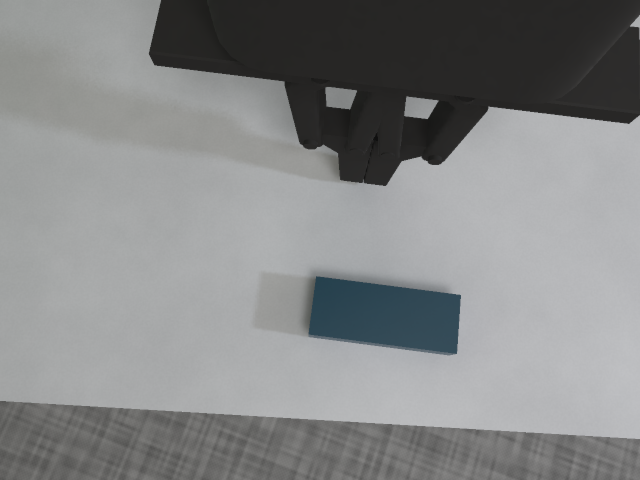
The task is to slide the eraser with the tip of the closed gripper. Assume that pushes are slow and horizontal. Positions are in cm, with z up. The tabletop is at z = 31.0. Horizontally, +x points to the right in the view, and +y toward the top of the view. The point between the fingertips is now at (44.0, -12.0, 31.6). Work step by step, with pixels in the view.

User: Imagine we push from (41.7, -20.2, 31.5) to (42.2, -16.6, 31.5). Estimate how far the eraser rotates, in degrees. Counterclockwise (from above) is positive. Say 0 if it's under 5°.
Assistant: Center of mass: (383, 316)
Path: (305, 391) to (318, 290)
Looking along the push, its line passes 2.5 cm left of the center of mass.
Pushing on the left turns it clockwise.
Answer: -35
